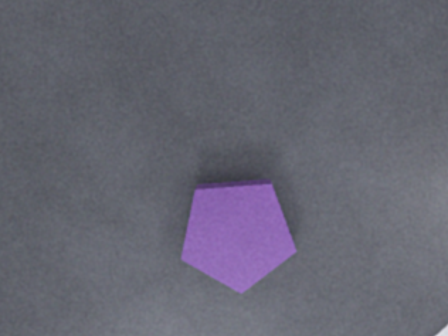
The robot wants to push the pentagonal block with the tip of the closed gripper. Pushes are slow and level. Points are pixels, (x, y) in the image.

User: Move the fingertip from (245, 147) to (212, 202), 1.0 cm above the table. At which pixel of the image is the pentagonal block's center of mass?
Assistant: (237, 233)

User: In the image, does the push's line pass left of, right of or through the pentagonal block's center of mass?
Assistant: Left of it

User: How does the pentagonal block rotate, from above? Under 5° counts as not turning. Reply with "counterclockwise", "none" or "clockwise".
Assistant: counterclockwise
